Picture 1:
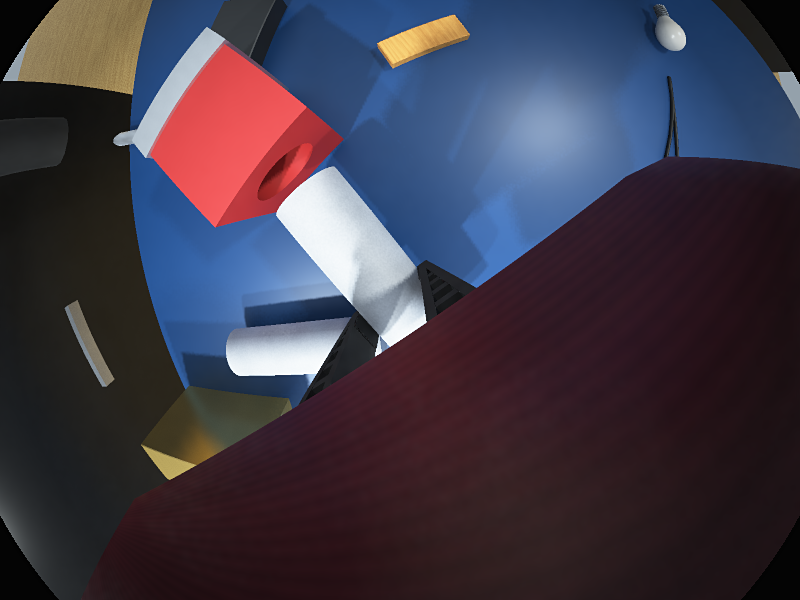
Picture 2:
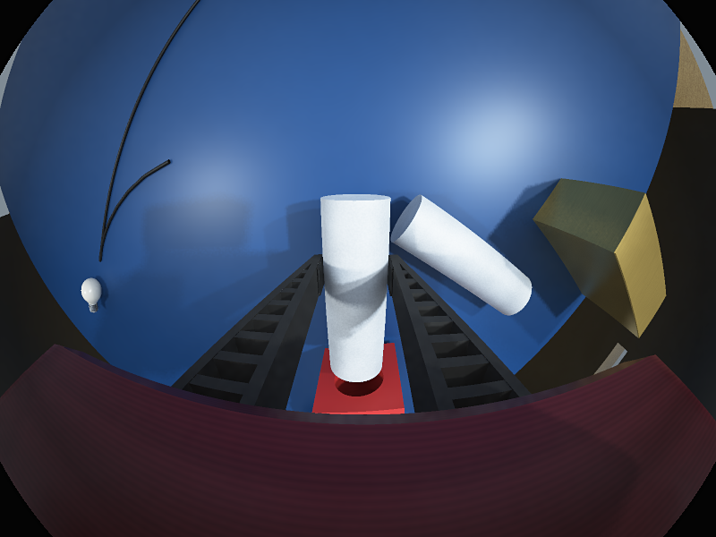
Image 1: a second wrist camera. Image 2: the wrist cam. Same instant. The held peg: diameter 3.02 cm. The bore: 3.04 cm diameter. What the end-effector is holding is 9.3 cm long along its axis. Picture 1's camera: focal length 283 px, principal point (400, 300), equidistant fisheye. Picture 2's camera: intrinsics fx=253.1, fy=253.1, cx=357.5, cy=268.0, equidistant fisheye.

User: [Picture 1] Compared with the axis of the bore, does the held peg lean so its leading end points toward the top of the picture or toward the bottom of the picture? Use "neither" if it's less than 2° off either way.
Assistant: up
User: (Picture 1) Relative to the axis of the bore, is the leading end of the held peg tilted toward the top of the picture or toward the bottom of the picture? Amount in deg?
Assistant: up, 7°
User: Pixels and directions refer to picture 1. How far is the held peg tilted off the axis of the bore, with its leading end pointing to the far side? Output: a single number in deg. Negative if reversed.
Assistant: -1
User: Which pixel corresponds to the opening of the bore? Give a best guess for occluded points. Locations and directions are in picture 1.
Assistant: (285, 172)
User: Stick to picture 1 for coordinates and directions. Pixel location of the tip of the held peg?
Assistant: (306, 191)
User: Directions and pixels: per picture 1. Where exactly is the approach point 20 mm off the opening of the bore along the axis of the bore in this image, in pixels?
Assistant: (319, 204)
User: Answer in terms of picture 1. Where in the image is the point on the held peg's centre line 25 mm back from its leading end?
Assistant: (345, 238)
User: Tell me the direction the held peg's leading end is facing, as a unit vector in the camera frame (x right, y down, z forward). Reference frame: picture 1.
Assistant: [-0.61, -0.74, -0.28]
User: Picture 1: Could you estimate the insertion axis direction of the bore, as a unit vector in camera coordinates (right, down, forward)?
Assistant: [-0.70, -0.66, -0.26]
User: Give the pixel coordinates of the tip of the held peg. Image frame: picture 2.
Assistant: (356, 363)
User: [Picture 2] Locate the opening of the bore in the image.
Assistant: (358, 378)
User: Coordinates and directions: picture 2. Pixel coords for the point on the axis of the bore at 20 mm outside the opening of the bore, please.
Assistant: (354, 354)
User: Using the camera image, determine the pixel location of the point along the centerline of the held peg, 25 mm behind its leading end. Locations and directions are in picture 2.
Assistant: (356, 329)
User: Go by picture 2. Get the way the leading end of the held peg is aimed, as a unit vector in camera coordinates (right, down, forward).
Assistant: [0.00, 0.93, 0.37]
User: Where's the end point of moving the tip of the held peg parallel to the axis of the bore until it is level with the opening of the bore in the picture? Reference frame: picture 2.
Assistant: (358, 378)
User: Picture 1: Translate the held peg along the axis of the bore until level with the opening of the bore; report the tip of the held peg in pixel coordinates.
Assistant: (285, 172)
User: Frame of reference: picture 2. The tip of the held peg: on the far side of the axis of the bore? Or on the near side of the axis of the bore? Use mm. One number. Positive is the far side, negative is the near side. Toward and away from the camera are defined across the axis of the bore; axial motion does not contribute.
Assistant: 0
